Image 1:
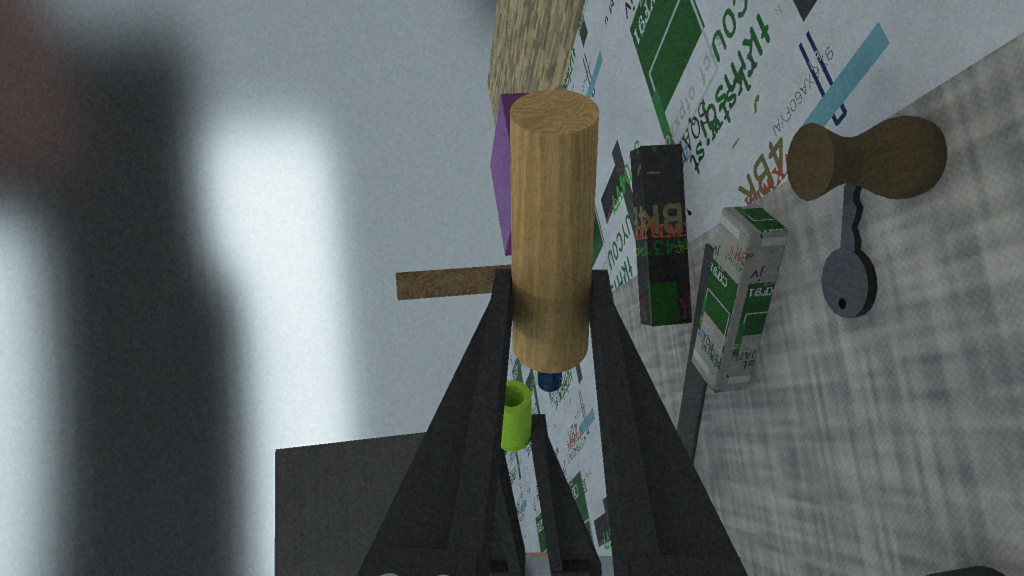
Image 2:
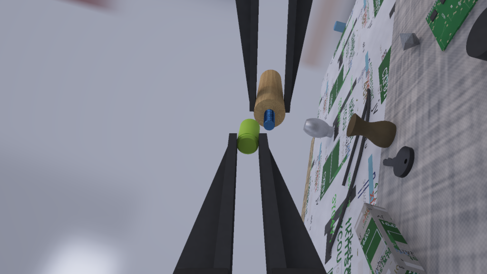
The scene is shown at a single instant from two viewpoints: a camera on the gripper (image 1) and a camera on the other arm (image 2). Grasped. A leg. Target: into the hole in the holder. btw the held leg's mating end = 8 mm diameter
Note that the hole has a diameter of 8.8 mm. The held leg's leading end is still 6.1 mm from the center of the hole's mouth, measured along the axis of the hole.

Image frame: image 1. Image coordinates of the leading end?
(549, 383)
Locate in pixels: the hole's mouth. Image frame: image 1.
(511, 396)
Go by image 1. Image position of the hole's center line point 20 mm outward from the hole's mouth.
(509, 357)
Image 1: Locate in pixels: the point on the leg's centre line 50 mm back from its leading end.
(551, 271)
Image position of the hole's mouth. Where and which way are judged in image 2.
(249, 127)
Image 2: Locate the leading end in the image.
(269, 125)
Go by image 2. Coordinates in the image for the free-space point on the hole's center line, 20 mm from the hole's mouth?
(251, 115)
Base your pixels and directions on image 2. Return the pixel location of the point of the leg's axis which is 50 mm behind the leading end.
(269, 98)
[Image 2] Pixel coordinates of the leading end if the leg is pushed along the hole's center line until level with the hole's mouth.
(269, 129)
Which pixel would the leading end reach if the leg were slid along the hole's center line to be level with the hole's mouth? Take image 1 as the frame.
(549, 394)
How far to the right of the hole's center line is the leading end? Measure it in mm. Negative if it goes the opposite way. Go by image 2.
12.7
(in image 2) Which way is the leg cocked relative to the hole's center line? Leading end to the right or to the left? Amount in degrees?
0°
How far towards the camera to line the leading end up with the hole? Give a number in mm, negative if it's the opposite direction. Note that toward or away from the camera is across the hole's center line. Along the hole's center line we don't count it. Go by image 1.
0.5
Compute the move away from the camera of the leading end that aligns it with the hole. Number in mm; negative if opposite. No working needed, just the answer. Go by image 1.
-0.5
